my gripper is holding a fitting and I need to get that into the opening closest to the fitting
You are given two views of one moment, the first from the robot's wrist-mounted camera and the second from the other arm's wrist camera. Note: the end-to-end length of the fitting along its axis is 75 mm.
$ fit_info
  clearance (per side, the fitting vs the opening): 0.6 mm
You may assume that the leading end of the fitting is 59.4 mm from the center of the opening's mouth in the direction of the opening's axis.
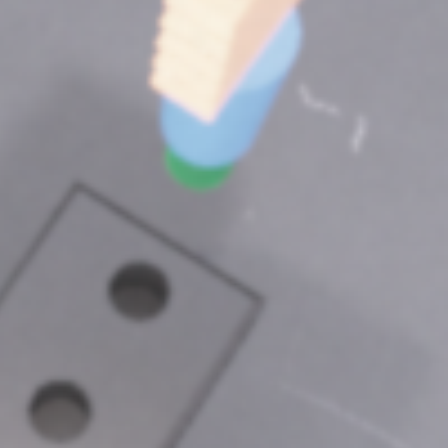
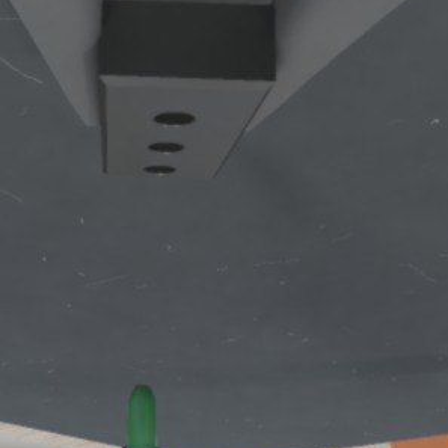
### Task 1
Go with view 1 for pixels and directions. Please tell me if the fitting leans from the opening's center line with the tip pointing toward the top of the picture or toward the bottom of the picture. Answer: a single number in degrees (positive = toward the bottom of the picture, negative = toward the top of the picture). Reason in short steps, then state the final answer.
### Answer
Tip at [197, 168]
30 mm back along its center line: [221, 73]
If it were straight, that would be at [218, 84]
The difference has a component of 11.5 px toward the top of the picture
At about 9.09 px/mm, that's 11.5 / 9.09 = 1.3 mm
Its rear end leans asin(1.3 / 30) = 2° that way, so its tip points toward the bottom of the picture
=> 2
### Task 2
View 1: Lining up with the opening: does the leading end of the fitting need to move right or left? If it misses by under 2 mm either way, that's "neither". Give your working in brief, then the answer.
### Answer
Tip at [197, 168], opening at [139, 290]
Gap along the axis ≈ 59.4 mm
Pushed straight in, it lands at [167, 285]
Its miss has a component of 28.5 px right
Scale that way ≈ 6.76 px/mm
Offset = 28.5 / 6.76 = 4.2 mm
=> Left
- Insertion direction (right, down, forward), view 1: [0.00, 0.29, 0.96]
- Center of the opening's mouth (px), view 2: [159, 170]
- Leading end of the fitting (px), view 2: [142, 386]
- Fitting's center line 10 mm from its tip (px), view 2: [141, 425]
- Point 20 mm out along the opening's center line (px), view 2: [158, 239]
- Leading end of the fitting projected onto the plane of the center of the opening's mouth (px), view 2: [148, 172]
